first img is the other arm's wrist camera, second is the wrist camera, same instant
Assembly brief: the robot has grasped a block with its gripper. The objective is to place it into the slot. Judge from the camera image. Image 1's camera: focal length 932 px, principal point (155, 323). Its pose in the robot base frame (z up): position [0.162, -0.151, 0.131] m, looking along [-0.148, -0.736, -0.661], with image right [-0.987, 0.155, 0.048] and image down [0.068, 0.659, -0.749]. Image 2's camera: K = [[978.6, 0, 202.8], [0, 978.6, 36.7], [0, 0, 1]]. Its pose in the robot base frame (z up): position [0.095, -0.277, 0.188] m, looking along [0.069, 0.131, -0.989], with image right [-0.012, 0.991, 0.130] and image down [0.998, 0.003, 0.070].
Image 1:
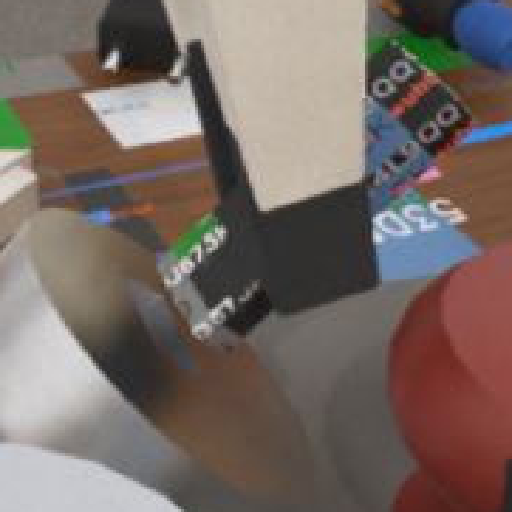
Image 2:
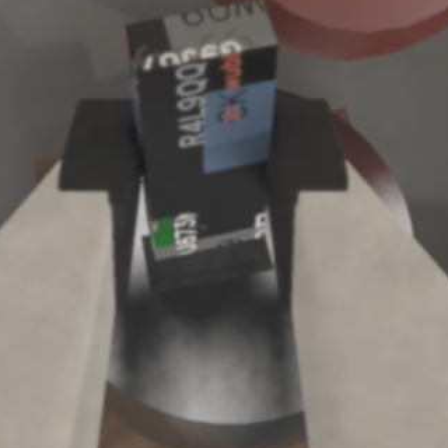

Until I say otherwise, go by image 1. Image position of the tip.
(188, 309)

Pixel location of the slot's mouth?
(160, 323)

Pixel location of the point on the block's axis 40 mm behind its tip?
(388, 122)

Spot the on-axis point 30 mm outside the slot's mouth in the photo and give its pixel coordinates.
(301, 183)

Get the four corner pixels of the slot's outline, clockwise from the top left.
(120, 271), (162, 296), (203, 377), (159, 354)

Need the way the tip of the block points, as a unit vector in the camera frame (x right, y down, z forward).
[-0.69, 0.66, 0.29]

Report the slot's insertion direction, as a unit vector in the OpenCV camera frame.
[-0.67, 0.67, 0.32]

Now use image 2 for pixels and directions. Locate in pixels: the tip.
(204, 228)

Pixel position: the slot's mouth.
(206, 252)

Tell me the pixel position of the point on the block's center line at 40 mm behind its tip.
(201, 74)

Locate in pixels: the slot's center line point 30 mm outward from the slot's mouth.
(207, 156)

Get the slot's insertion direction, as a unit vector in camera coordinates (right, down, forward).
[0.00, 0.61, 0.79]

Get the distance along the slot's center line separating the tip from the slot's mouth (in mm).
4 mm

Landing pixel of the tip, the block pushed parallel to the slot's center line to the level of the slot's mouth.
(204, 241)

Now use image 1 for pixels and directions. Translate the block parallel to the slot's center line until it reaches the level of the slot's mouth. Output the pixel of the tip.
(169, 328)

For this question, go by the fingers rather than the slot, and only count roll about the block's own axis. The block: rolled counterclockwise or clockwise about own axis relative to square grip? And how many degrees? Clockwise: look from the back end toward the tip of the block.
counterclockwise, 13.4°

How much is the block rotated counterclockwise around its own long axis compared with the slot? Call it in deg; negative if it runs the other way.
2.2

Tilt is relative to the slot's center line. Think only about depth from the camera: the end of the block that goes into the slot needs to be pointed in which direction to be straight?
Away from the camera

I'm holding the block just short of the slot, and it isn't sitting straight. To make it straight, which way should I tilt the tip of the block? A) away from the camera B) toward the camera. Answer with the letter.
A

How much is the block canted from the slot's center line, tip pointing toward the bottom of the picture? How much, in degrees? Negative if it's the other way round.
-1.4

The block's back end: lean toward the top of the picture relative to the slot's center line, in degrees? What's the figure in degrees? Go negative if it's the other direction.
-1.4

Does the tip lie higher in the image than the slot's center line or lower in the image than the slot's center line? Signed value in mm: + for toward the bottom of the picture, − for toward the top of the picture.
2

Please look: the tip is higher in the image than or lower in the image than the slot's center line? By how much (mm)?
lower, 2 mm

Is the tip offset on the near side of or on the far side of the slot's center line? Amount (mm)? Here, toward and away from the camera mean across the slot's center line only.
far side, 1 mm

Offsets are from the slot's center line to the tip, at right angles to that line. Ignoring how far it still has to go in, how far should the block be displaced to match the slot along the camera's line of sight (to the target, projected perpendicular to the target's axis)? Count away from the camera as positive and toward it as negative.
-1 mm
